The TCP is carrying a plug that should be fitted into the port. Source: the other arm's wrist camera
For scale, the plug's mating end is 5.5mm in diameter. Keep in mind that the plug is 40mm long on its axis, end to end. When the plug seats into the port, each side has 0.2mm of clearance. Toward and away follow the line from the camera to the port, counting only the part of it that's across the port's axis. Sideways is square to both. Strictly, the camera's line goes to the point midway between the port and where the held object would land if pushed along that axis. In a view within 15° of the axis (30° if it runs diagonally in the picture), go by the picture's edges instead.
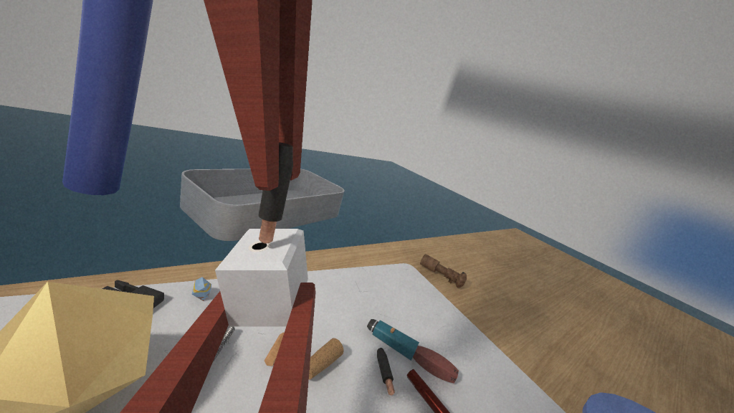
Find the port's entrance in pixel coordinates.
(259, 246)
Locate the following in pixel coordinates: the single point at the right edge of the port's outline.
(267, 244)
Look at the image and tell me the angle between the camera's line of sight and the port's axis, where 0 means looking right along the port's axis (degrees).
61°
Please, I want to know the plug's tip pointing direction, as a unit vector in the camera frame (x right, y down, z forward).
[-0.28, 0.91, 0.30]
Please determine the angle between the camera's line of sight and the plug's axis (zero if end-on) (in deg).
61°
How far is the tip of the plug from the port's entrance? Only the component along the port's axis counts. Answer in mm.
3 mm
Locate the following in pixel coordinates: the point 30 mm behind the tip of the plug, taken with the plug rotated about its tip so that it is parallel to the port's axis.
(254, 168)
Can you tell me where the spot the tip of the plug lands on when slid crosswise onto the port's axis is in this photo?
(258, 239)
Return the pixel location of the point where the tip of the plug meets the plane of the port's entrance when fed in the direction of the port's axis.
(266, 247)
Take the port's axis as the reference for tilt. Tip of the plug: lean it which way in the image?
Right
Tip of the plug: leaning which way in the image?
Left
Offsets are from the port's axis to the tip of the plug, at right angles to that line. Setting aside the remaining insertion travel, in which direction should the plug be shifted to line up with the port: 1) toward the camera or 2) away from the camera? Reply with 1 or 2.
2
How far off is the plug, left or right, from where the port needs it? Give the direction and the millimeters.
3 mm right
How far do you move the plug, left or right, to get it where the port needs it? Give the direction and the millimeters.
3 mm left
